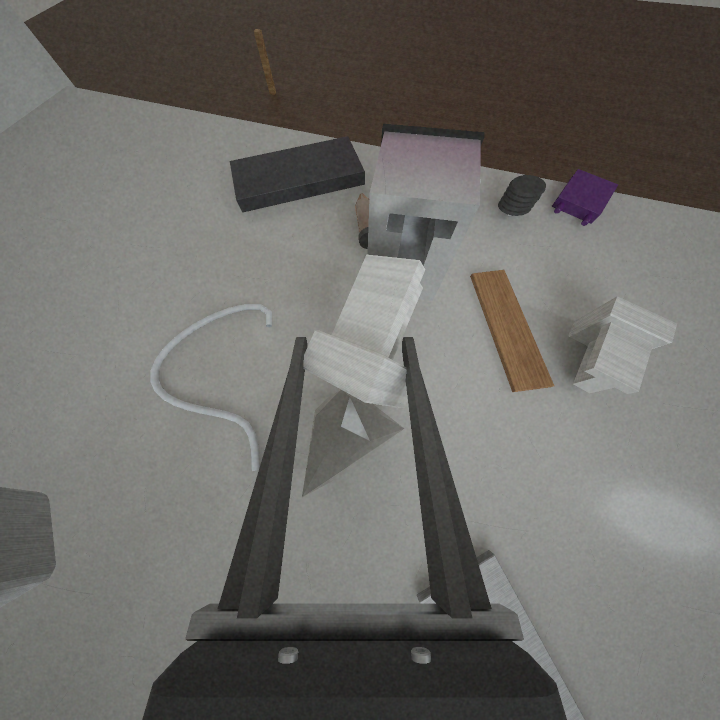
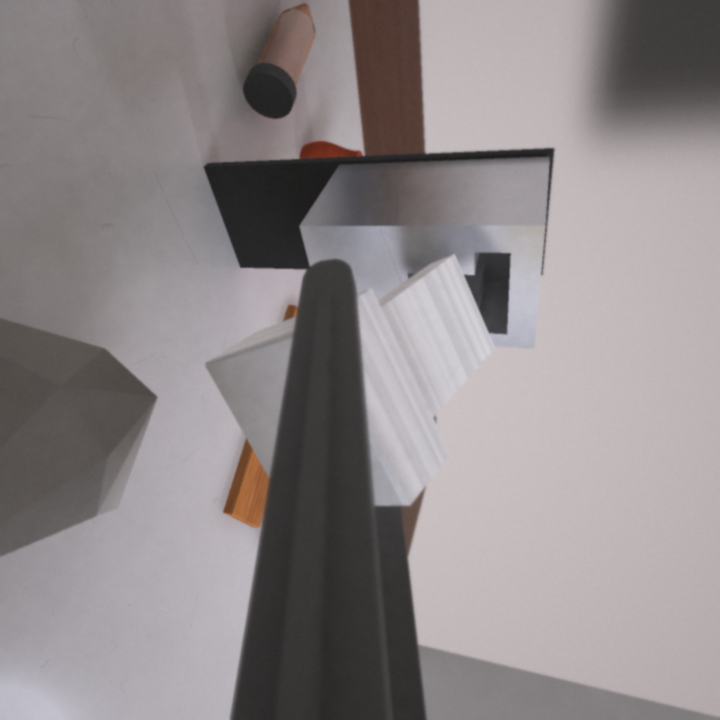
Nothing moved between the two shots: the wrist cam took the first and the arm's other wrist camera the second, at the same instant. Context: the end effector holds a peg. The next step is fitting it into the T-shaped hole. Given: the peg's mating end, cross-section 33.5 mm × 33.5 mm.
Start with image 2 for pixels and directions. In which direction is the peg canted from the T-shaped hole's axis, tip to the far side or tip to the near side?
far side
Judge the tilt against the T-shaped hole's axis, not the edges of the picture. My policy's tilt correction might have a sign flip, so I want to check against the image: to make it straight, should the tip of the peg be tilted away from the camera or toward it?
The tip should be tilted toward the camera.
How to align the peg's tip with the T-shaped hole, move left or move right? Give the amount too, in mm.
6.6 mm right
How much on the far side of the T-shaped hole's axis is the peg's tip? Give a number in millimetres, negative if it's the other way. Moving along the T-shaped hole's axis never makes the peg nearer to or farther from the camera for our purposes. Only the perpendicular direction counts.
-3.1
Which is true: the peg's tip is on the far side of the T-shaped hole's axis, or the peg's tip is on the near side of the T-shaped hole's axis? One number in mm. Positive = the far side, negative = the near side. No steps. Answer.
-3.1
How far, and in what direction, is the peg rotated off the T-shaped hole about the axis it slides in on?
28 degrees counterclockwise
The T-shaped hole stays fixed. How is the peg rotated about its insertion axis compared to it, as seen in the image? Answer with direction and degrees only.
counterclockwise 28 degrees
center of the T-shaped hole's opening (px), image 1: (415, 243)
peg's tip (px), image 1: (402, 272)
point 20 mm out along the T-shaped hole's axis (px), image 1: (411, 270)
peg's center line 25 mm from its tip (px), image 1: (386, 311)
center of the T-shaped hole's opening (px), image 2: (457, 294)
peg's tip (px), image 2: (433, 314)
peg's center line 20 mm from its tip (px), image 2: (404, 339)
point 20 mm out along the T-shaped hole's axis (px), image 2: (449, 329)
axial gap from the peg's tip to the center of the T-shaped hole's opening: 17.8 mm
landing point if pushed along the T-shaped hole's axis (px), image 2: (441, 283)
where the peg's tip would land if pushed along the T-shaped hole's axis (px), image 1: (406, 249)
